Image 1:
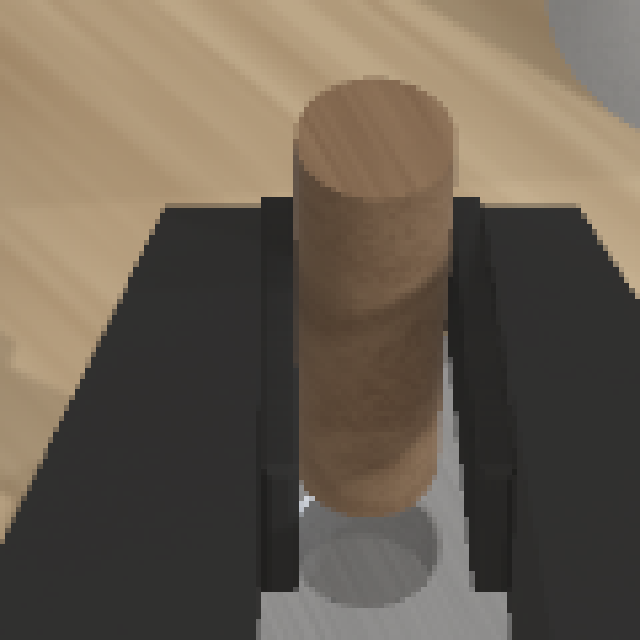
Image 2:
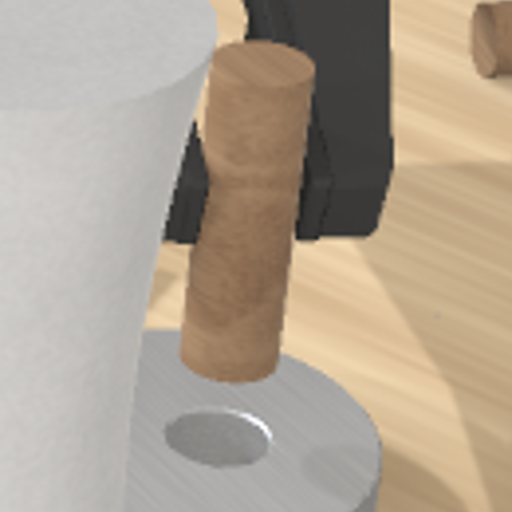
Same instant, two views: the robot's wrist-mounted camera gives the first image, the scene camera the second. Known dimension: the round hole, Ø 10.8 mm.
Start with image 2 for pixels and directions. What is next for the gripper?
It's lined up and straight, so guide it straight in.

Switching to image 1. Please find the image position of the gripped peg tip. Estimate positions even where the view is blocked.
(366, 457)

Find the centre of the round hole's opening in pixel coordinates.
(364, 540)

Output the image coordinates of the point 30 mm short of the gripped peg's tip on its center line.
(374, 179)

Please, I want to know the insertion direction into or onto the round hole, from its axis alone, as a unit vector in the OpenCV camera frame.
[0.00, 0.75, 0.66]

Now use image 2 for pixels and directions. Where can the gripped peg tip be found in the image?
(228, 357)

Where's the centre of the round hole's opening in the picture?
(218, 436)

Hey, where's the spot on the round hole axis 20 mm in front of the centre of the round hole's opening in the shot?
(236, 272)

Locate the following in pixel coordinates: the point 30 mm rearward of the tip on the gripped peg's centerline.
(258, 99)

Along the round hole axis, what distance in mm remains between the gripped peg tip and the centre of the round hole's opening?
10 mm

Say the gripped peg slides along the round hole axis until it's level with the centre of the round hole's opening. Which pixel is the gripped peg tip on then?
(219, 437)

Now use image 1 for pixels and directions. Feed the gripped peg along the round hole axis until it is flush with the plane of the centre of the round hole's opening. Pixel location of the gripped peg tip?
(362, 538)
